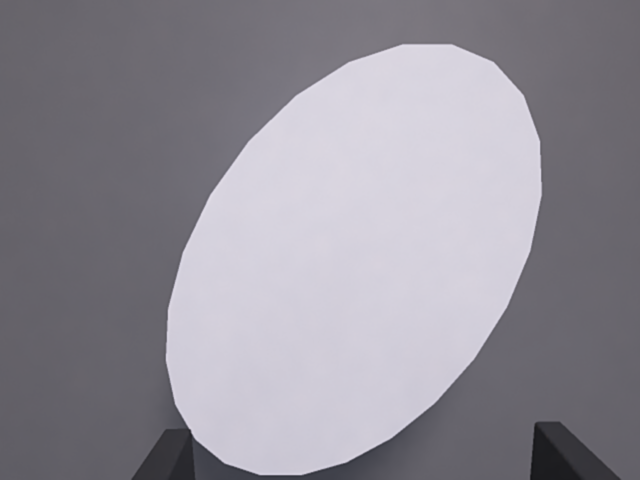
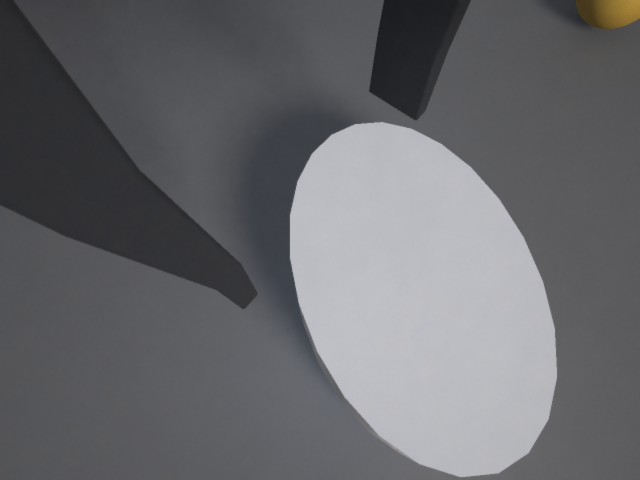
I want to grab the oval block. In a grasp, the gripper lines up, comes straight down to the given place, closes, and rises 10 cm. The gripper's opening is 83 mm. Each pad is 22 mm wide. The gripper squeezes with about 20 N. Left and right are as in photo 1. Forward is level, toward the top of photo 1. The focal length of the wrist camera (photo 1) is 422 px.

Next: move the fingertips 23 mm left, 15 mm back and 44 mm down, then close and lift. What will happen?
It slips out as the fingers close.
